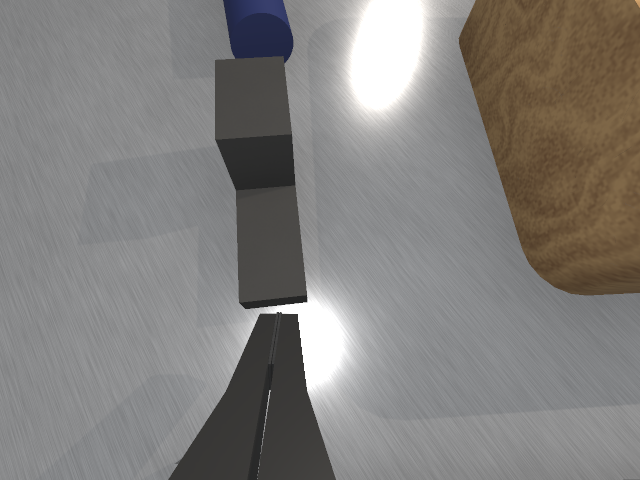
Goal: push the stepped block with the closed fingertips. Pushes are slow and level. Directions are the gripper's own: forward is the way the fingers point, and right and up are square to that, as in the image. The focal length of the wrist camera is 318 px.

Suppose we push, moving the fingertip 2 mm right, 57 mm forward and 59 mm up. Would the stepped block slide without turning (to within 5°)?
No
